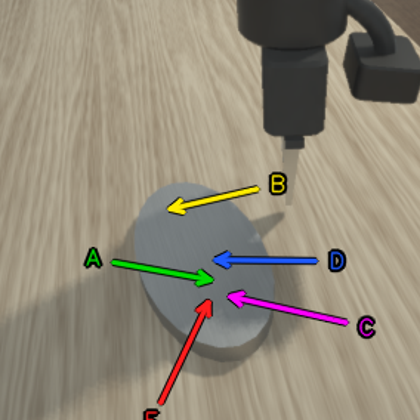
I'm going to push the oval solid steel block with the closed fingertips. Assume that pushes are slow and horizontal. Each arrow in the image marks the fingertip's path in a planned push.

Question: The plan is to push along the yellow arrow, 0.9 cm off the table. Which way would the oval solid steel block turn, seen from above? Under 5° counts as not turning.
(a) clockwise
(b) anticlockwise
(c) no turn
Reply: b
